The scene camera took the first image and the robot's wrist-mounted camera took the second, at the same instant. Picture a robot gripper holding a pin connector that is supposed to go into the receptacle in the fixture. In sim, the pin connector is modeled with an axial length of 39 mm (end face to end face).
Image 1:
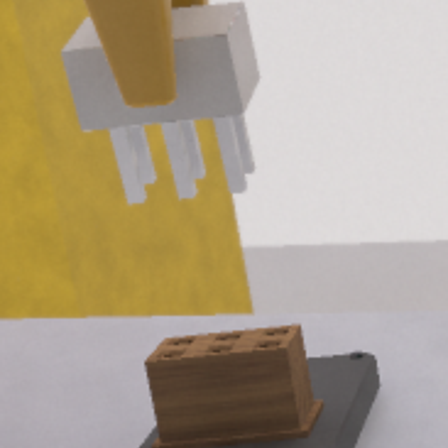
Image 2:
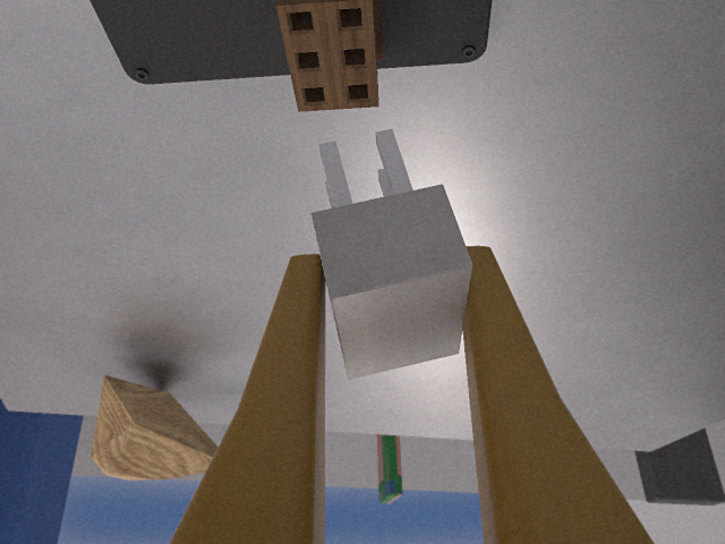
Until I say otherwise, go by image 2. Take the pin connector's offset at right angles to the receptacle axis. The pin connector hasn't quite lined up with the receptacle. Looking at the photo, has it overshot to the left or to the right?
It has overshot to the right.
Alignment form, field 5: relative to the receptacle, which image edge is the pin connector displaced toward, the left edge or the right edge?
Right edge
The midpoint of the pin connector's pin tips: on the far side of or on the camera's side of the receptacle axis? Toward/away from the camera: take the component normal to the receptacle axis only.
camera's side
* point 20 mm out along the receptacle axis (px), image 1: (209, 263)
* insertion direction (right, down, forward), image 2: [-0.02, -0.86, 0.51]
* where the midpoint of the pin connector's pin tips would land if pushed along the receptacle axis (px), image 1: (223, 349)
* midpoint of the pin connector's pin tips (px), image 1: (192, 185)
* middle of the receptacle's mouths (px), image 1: (224, 342)
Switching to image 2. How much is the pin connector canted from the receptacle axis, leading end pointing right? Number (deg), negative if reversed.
-12
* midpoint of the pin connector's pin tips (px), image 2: (359, 178)
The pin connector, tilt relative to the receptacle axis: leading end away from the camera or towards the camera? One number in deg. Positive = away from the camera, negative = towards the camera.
1
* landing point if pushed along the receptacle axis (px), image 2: (357, 55)
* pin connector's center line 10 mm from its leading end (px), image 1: (183, 145)
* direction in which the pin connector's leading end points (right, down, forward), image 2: [-0.22, -0.83, 0.51]
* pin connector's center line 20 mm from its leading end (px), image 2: (380, 251)
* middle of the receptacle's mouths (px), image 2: (331, 60)
